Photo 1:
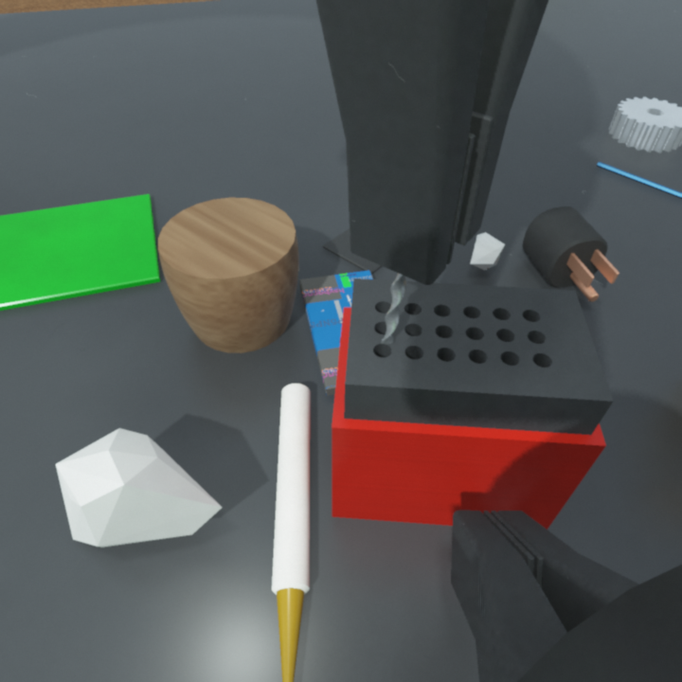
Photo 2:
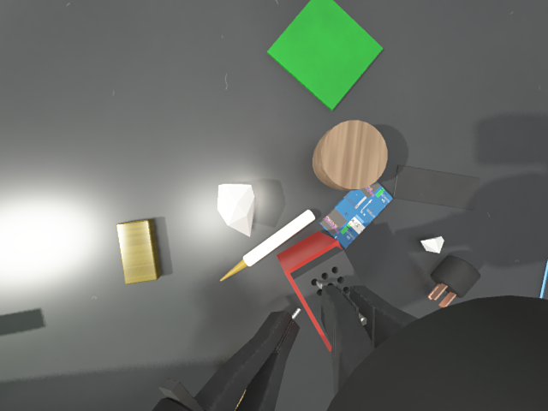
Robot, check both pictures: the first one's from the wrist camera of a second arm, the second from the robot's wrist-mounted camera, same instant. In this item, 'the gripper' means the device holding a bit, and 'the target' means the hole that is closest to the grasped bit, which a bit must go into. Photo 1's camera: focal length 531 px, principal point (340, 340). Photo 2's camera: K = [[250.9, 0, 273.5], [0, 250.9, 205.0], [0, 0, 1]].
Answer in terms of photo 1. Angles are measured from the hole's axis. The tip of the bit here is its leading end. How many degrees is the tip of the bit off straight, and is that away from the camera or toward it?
7°, toward the camera
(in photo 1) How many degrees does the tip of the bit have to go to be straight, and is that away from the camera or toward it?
7°, away from the camera
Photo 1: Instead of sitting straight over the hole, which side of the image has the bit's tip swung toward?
Left
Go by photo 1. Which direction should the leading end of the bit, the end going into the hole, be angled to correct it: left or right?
right
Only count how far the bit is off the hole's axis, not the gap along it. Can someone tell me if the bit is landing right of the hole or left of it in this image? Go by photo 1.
It's landing right of it.
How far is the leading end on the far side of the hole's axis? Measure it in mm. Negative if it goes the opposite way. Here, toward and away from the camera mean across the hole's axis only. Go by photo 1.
+2
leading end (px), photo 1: (387, 342)
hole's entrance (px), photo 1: (382, 350)
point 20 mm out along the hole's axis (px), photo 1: (388, 295)
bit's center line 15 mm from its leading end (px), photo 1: (396, 297)
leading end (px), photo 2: (318, 283)
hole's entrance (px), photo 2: (314, 282)
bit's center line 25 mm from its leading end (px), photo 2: (335, 297)
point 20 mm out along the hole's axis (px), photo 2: (322, 293)
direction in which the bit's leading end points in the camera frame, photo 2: [-0.24, -0.04, 0.97]
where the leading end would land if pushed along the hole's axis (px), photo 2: (317, 282)
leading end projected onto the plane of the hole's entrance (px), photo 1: (386, 345)
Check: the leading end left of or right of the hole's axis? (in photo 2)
right
